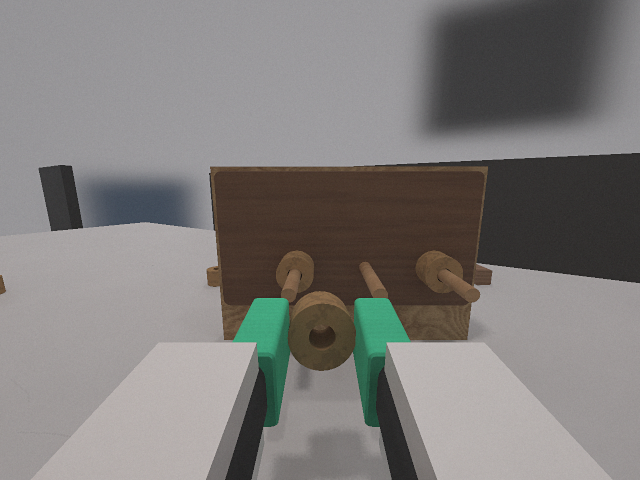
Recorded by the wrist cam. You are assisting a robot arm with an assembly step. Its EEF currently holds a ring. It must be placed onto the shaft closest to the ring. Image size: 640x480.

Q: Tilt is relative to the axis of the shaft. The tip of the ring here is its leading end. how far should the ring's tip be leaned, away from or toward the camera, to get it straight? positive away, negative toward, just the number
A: -8°

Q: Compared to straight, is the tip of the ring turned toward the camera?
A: No

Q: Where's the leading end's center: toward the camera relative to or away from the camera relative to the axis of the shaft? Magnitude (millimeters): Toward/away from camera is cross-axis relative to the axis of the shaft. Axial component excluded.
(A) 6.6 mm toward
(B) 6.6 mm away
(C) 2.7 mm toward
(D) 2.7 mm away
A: C

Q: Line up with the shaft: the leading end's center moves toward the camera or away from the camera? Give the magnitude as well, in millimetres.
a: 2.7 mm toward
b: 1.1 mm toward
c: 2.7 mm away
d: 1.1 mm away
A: c
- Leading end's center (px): [319, 319]
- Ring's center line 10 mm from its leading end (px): [321, 331]
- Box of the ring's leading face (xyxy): [291, 291, 348, 347]
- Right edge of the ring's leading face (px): [347, 323]
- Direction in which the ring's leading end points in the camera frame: [-0.05, -0.06, 1.00]
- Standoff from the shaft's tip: 21.7 mm
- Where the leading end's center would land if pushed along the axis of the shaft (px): [320, 294]
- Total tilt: 9°
